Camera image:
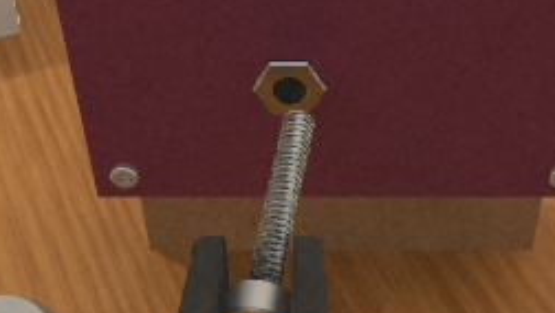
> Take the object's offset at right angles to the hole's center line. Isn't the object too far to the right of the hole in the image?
Yes

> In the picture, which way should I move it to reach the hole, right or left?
left

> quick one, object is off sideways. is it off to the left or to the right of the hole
to the right

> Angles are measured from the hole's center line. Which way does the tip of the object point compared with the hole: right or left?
Right

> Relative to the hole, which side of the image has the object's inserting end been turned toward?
Right

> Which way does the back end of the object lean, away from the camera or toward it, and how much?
Away from the camera, 9.8 degrees.

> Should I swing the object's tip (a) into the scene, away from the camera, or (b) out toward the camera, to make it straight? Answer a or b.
a

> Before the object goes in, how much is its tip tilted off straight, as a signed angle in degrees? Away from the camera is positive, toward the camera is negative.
-9.8°
